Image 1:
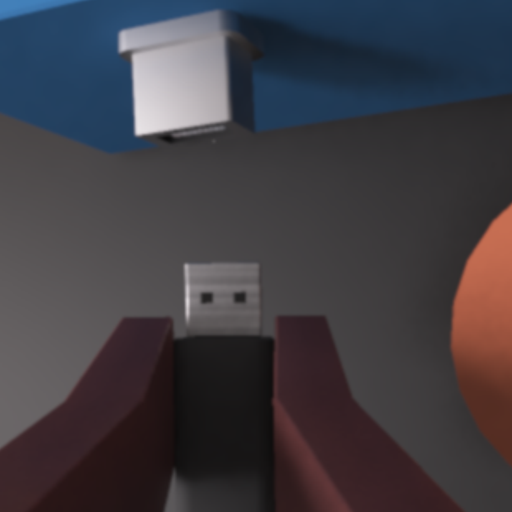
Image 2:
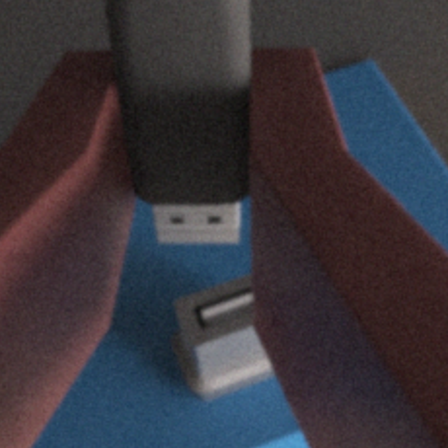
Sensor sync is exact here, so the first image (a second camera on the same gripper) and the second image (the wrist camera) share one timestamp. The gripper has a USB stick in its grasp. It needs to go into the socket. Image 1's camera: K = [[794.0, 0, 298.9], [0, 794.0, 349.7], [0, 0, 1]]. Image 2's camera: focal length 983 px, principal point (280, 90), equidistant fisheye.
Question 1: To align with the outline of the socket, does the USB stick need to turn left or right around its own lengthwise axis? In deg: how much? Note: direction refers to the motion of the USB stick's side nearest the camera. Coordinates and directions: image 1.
left, 22 degrees
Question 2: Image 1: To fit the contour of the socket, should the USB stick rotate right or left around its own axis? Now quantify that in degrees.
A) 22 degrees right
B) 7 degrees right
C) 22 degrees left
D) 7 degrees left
C
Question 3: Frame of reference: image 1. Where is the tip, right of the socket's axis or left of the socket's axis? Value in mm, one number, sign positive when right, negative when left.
3.6
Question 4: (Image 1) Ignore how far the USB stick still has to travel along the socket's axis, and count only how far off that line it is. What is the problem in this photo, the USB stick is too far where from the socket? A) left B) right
B
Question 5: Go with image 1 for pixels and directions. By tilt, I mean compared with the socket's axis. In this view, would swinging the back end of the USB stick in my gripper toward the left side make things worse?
Yes
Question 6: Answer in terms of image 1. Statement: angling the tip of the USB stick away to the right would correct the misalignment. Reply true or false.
false
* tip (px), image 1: (224, 263)
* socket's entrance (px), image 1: (196, 135)
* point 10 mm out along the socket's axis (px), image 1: (198, 196)
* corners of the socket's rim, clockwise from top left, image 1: (155, 136), (223, 126), (237, 133), (170, 143)
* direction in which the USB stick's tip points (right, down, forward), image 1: [-0.01, -1.00, -0.01]
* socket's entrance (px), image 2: (231, 306)
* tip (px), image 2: (198, 231)
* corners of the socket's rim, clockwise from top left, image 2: (191, 307), (260, 282), (272, 305), (201, 331)
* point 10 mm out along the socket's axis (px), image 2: (227, 273)
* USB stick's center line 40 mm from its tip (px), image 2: (179, 30)
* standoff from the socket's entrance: 21.0 mm
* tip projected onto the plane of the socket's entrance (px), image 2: (210, 304)
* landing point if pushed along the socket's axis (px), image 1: (218, 135)
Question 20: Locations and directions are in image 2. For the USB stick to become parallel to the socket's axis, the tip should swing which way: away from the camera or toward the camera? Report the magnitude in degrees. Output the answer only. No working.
0 degrees
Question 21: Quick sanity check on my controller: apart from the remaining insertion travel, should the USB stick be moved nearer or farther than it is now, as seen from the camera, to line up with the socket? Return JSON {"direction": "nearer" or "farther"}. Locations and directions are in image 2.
{"direction": "nearer"}
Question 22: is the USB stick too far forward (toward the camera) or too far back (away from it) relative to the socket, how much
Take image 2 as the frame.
too far back, 0.9 mm
